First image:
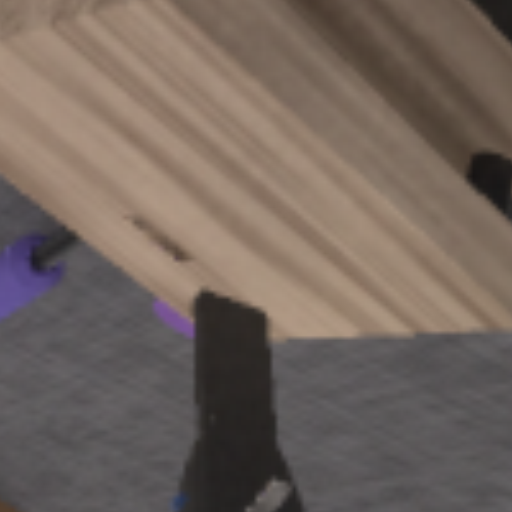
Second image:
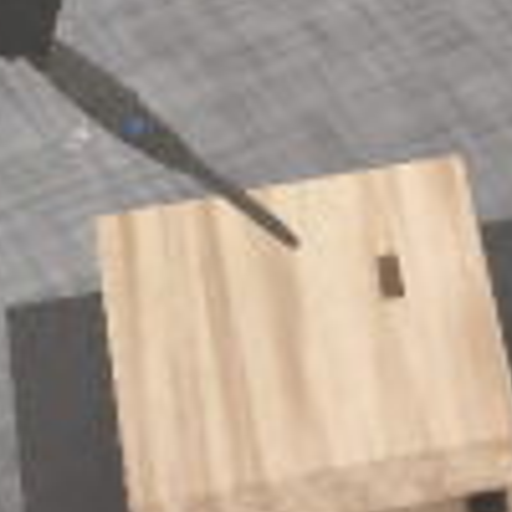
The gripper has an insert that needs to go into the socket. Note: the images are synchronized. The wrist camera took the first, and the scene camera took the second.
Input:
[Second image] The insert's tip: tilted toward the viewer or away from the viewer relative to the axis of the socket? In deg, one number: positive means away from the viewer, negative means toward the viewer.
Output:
2
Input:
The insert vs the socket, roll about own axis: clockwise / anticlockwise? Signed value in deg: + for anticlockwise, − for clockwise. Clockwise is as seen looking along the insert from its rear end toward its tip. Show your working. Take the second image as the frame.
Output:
Across its tip, its midline runs from (281, 239) to (289, 229)
Matched to the socket, that would run from (280, 237) to (290, 230)
So it's rolled about 23° anticlockwise
=> 23
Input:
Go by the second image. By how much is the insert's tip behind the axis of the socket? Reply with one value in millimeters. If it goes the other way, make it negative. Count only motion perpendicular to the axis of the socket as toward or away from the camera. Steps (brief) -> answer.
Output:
The second image: tip at (285, 234), socket at (389, 275)
The first image: tip at (230, 304), socket at (160, 240)
Let g be the gap along the axis, d the offset away from the second image's camera, and s the offset to the right in the second image
s ≈ -10.6 mm
In the second image it looks 6.9 mm out along the axis: 0.77 g + 0.64 d + 0.01 s = 6.9
In the first image it looks 8.7 mm across the axis (right is positive): 0.84 d - 0.54 s = 8.7
Solving: g = 6.2 mm, d = 3.5 mm
=> 3.5
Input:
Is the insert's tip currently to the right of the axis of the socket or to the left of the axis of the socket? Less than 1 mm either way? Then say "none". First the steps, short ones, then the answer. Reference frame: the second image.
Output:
Tip at (285, 234), socket at (389, 275)
Gap along the axis ≈ 6.2 mm
Pushed straight in, it lands at (295, 274)
Its miss has a component of 91.5 px to the left
Scale that way ≈ 8.59 px/mm
Offset = 91.5 / 8.59 = 10.7 mm
=> left
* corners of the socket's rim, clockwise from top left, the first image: (125, 219), (141, 217), (195, 261), (179, 262)
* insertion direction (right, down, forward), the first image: [0.36, -0.79, 0.49]
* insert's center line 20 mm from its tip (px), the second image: (163, 143)
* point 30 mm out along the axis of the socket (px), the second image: (345, 73)
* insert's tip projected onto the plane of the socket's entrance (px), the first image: (252, 250)
